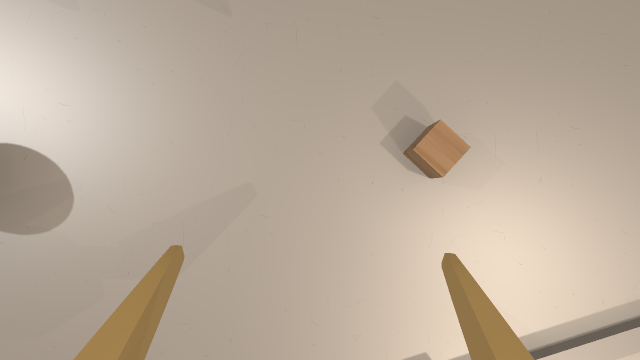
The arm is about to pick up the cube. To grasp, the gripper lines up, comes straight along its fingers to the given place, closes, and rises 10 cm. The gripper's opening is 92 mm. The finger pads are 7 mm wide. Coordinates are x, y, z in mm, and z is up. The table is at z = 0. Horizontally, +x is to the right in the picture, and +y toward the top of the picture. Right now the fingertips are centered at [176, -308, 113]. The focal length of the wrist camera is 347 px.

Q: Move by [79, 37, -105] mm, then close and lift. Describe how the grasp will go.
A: It slips out as the fingers close.

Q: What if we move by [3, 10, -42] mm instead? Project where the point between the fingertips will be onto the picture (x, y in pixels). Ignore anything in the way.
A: [320, 216]

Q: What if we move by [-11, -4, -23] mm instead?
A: [288, 253]

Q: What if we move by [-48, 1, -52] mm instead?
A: [218, 233]

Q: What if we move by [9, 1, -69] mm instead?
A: [331, 229]
